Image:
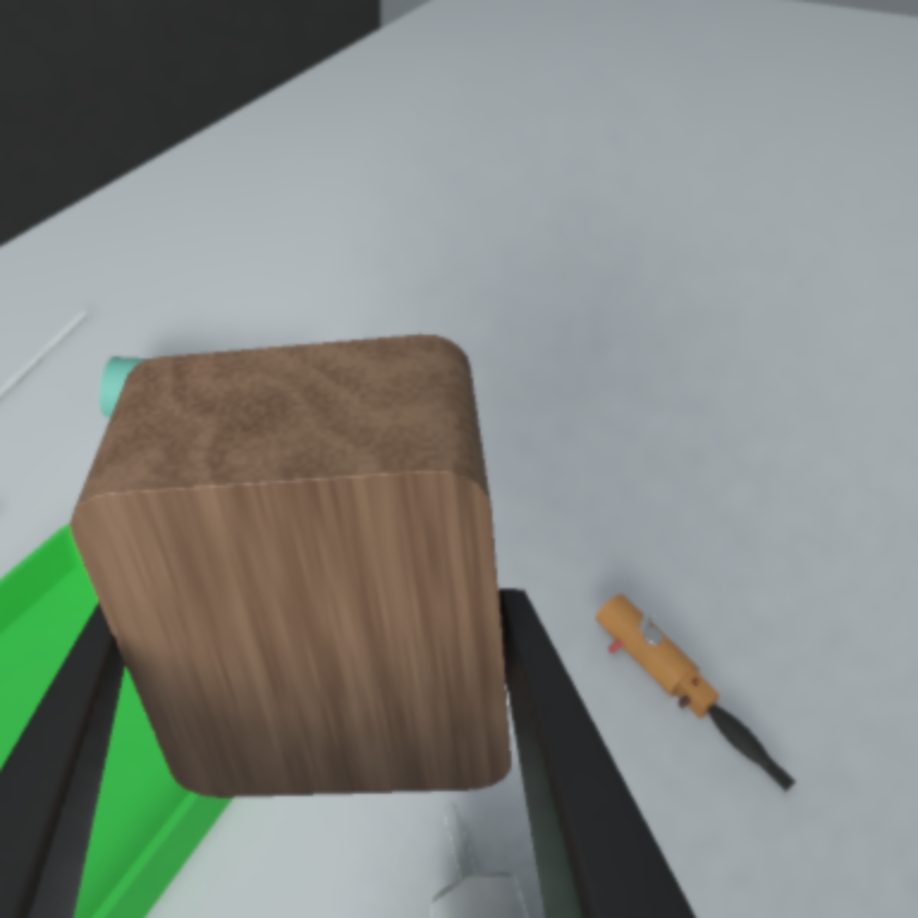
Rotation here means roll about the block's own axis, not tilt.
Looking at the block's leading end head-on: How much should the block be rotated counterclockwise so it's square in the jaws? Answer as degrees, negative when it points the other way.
8
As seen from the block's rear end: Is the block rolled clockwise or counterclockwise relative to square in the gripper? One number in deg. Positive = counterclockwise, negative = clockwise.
8
